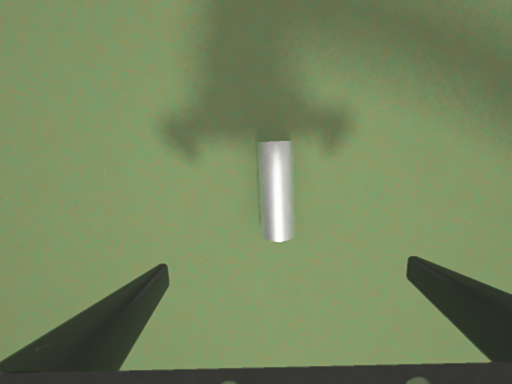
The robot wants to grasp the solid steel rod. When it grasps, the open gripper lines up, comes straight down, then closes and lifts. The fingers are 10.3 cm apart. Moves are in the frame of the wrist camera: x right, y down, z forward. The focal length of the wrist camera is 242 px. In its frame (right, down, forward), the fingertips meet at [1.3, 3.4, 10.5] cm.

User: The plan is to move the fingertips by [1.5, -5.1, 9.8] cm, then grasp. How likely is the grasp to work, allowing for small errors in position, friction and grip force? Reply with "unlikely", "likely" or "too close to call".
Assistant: likely

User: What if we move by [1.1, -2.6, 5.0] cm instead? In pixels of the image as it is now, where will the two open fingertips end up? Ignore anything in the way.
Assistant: [214, 208] and [376, 202]

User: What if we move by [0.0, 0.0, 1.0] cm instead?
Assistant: [176, 267] and [393, 260]
